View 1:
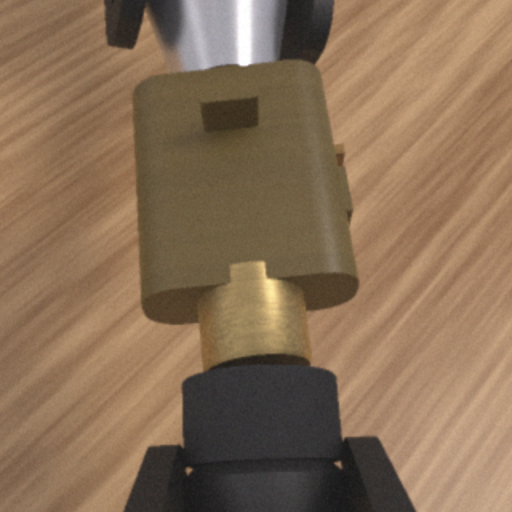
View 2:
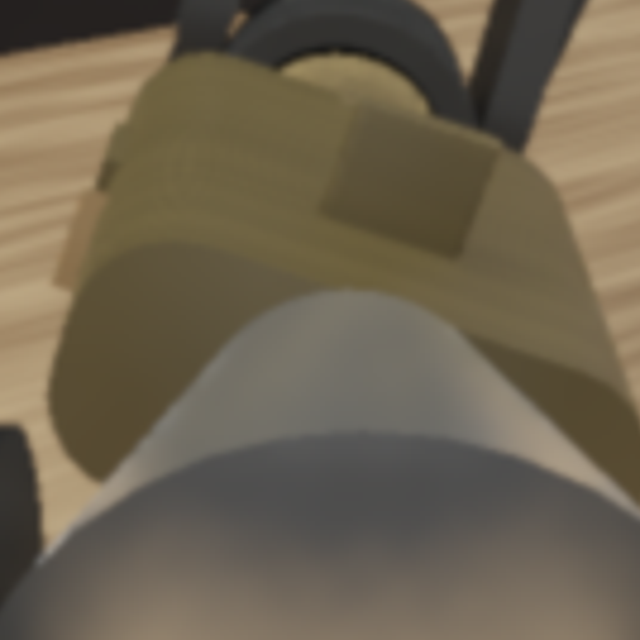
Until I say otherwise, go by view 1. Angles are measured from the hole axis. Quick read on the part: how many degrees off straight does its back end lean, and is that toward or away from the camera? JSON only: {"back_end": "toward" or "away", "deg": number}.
{"back_end": "away", "deg": 5}

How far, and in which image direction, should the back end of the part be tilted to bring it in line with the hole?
3° to the right

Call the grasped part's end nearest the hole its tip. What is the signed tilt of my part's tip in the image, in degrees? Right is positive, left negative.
3°
